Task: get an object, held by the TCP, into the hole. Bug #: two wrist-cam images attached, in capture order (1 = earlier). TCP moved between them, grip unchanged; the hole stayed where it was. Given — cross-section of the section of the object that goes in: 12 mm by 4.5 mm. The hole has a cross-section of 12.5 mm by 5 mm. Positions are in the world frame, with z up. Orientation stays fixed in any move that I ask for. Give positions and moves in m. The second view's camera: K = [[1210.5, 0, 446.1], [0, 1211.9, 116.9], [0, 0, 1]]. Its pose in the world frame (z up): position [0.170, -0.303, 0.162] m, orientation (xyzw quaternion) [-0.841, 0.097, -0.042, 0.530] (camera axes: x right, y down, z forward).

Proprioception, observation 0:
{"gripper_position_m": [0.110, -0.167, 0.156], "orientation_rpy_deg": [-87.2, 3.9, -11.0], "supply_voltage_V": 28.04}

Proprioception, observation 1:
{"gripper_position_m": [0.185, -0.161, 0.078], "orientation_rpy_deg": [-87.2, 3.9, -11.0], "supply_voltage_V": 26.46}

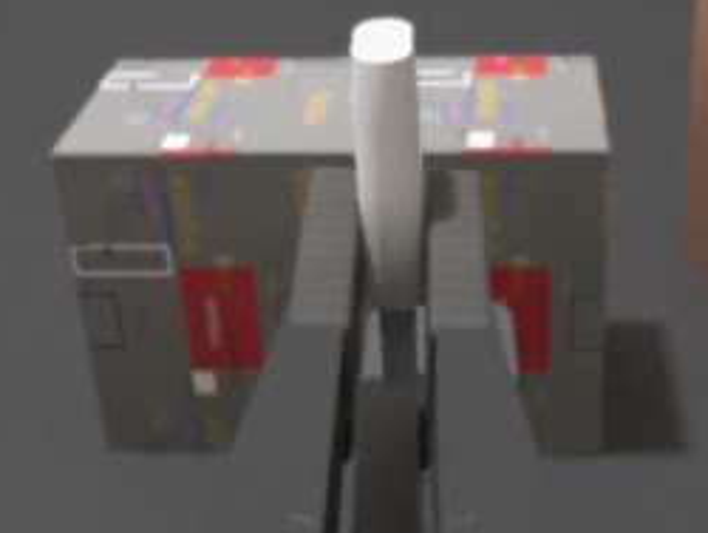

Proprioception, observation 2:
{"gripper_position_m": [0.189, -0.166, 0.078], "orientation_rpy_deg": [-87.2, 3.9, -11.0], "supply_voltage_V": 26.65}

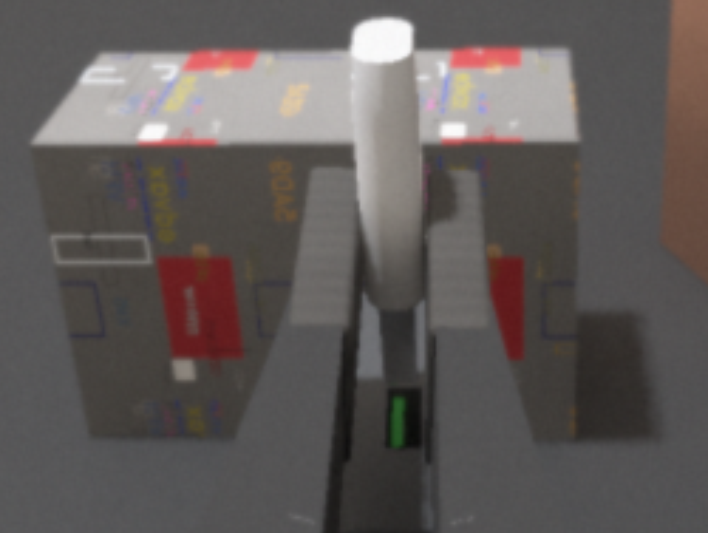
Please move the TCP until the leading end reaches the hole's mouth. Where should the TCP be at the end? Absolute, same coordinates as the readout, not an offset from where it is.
[0.188, -0.170, 0.071]
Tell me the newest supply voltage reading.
26.65 V
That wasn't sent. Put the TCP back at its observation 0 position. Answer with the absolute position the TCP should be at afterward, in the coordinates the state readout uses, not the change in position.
[0.110, -0.167, 0.156]
